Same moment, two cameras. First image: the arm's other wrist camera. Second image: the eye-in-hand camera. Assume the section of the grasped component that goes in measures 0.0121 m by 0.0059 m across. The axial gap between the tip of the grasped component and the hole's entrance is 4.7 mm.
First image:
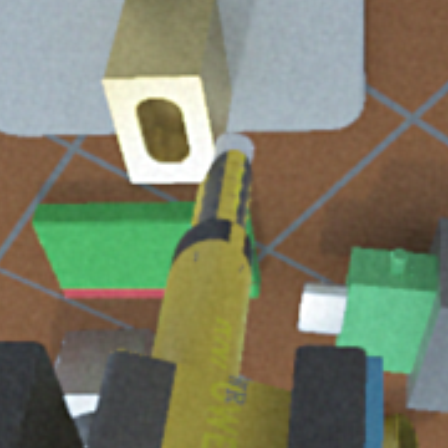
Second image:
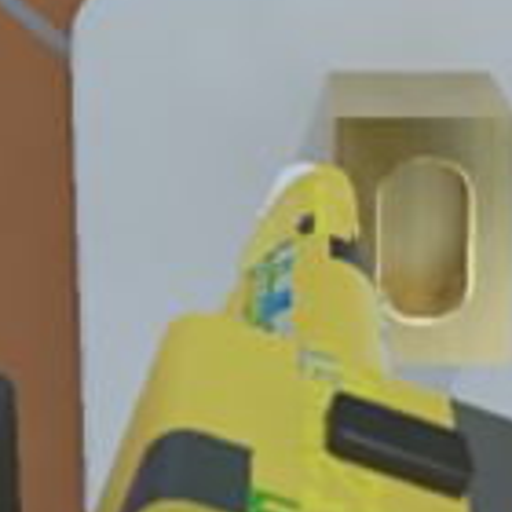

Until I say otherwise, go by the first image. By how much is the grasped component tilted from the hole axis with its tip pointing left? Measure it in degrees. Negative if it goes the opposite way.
-1
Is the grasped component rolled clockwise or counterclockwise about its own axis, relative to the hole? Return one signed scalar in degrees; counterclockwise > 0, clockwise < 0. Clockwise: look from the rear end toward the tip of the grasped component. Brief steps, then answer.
Across its tip, its midline runs from (211, 157) to (246, 167)
Matched to the hole, that would run from (211, 163) to (246, 162)
So it's rolled about 21° clockwise
So: -21
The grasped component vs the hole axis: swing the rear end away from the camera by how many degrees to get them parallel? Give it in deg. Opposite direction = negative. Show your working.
If it were straight, the grasped component would be seen about 44° from end-on
It's seen about 38° from end-on
Its rear end leans 44 - 38 = 6° towards the camera, so its tip points away from the camera
So: 6
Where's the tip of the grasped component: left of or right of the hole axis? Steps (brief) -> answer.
Tip at (229, 162), hole at (163, 132)
Gap along the axis ≈ 4.7 mm
Pushed straight in, it lands at (232, 142)
Its miss has a component of 69.3 px right
Scale that way ≈ 6.27 px/mm
Offset = 69.3 / 6.27 = 11.1 mm
So: right
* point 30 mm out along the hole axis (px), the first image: (132, 278)
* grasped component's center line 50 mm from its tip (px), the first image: (186, 415)
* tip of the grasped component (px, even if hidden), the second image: (293, 232)
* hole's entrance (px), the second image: (425, 242)
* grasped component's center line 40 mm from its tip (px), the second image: (291, 470)
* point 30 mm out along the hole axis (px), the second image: (461, 360)
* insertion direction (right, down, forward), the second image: [-0.01, -0.24, 0.97]
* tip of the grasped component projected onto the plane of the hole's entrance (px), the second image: (293, 217)
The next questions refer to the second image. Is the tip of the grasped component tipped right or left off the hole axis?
right
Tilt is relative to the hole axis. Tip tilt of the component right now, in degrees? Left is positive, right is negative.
-2°
